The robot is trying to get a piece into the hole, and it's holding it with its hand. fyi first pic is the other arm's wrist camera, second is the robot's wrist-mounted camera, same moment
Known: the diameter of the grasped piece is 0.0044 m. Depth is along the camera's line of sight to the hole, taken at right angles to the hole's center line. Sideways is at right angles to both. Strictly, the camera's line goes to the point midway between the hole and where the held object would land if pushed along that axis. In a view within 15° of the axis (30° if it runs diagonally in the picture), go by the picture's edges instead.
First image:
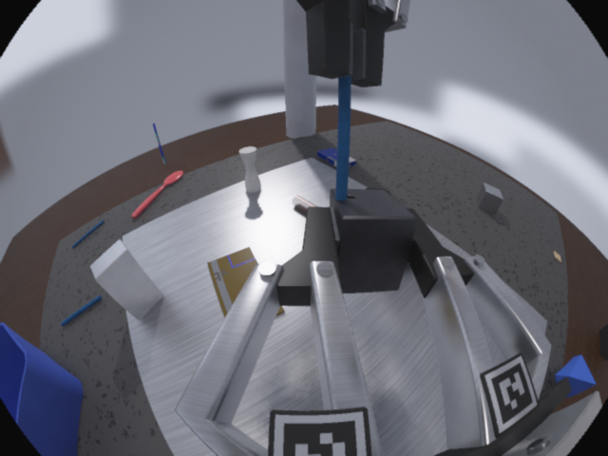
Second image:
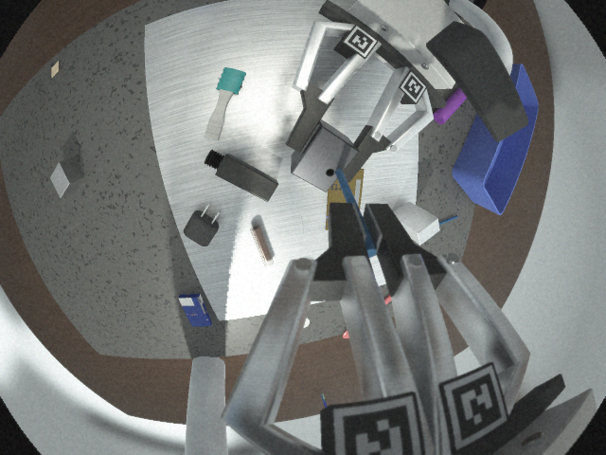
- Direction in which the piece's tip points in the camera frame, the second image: [-0.04, -0.63, 0.77]
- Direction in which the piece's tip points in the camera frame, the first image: [0.00, 0.90, 0.43]
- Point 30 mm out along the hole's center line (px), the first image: (353, 119)
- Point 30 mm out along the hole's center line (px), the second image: (339, 199)

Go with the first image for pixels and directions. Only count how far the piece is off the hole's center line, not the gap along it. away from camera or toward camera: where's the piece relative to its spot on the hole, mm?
toward camera, 4 mm

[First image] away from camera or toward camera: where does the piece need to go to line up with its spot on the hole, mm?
away from camera, 4 mm

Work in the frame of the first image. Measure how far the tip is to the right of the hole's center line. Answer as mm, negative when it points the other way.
-3

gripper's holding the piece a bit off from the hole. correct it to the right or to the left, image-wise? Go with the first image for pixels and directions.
to the right
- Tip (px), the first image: (341, 198)
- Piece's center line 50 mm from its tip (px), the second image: (360, 225)
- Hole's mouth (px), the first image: (349, 196)
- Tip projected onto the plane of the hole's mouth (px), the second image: (338, 172)
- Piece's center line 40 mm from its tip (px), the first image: (344, 90)
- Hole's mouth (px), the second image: (330, 172)
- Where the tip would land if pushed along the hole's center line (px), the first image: (341, 198)
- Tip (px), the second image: (338, 172)
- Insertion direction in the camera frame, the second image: [-0.04, -0.63, 0.77]
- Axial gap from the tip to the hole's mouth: 0 mm
